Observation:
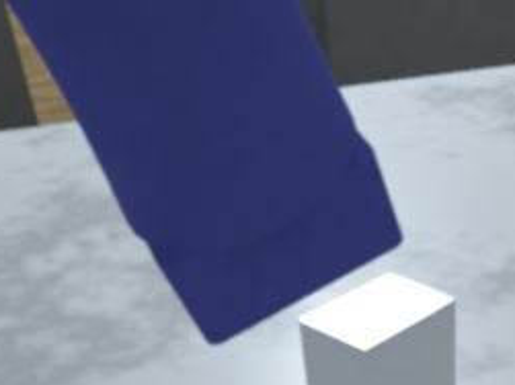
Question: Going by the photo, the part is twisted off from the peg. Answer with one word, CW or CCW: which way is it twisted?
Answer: CW

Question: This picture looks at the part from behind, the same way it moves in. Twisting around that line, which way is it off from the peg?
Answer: Clockwise.

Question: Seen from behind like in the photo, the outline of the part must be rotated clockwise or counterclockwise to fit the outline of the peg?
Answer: counterclockwise

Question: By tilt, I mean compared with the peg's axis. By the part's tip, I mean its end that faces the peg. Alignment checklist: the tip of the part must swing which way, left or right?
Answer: left

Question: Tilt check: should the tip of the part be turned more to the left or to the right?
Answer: left

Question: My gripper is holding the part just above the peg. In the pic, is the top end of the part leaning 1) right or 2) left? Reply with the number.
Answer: 2

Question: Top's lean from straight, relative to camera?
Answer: 16° toward the camera.

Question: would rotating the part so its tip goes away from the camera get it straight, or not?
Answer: no

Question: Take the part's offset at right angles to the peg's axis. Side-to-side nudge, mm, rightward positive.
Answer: 10.6 mm

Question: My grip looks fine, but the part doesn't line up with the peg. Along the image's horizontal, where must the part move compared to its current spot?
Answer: To the right of it.

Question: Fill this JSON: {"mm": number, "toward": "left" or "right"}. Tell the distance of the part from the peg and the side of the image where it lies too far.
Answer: {"mm": 10.6, "toward": "left"}
